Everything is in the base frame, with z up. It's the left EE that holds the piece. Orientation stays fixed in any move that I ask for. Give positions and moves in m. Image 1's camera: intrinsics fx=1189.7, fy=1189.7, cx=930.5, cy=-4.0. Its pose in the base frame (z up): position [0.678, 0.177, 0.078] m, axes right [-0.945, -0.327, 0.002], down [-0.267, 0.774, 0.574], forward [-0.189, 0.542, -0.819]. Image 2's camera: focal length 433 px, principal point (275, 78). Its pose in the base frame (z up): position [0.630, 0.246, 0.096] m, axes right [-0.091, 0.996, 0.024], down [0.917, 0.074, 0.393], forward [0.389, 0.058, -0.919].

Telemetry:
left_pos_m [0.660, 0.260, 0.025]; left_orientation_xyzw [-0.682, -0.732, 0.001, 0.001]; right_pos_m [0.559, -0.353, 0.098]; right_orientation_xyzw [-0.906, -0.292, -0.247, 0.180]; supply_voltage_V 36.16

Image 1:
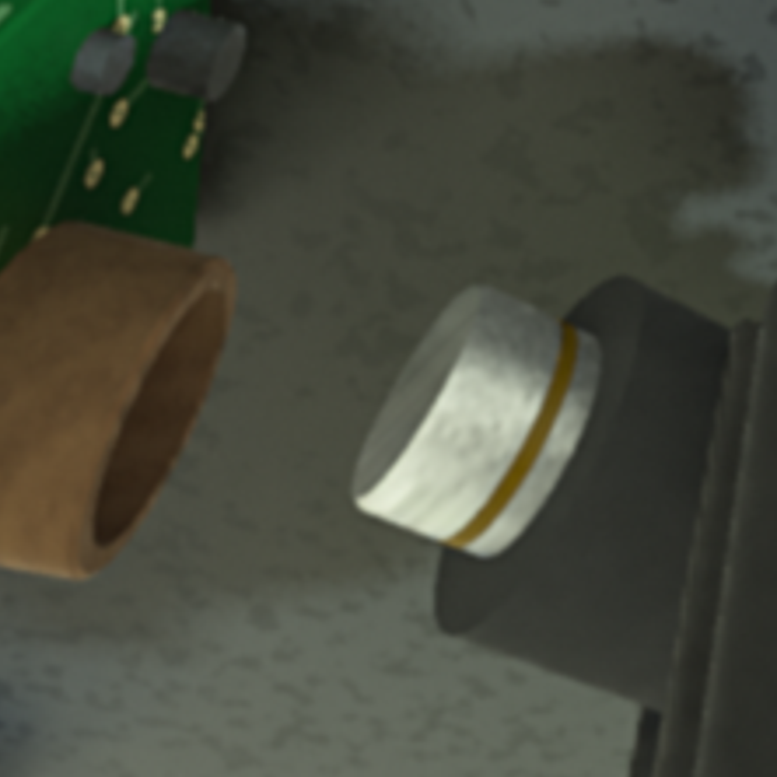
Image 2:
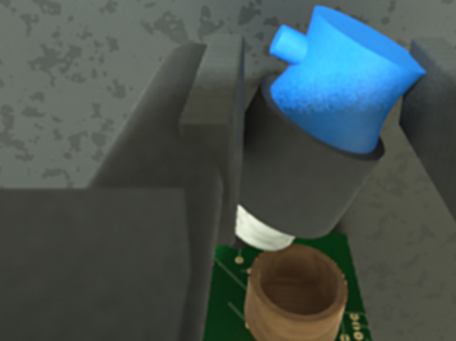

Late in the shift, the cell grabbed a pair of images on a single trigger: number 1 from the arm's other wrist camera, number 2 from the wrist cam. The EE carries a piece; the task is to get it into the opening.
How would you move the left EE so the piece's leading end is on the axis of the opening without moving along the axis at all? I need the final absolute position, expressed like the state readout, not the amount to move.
[0.661, 0.271, 0.024]

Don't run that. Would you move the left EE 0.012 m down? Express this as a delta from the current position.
[0.000, 0.000, -0.012]
